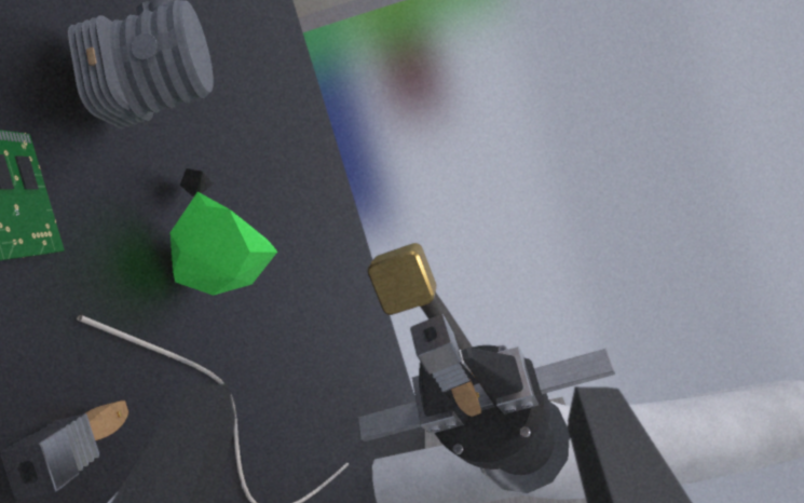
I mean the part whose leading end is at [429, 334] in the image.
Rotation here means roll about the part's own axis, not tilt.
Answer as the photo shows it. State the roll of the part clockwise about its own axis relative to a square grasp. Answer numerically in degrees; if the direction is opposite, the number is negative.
-7
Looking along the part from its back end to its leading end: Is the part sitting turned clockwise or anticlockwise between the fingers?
clockwise
